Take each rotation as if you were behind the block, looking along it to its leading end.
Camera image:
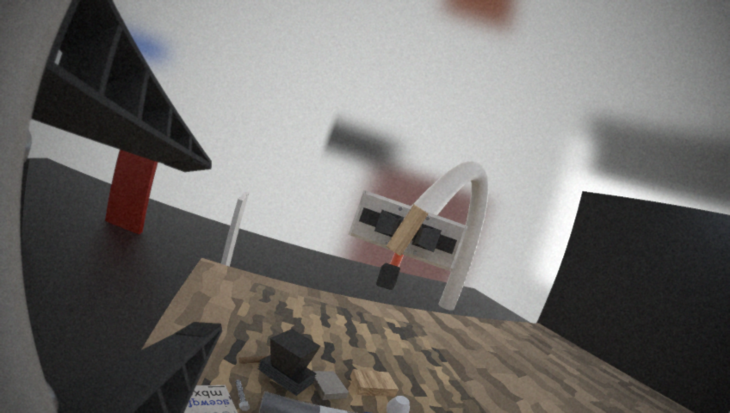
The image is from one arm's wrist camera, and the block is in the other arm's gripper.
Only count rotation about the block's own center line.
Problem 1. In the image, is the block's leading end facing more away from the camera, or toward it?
Toward
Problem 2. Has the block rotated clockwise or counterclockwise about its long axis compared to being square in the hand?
Counterclockwise
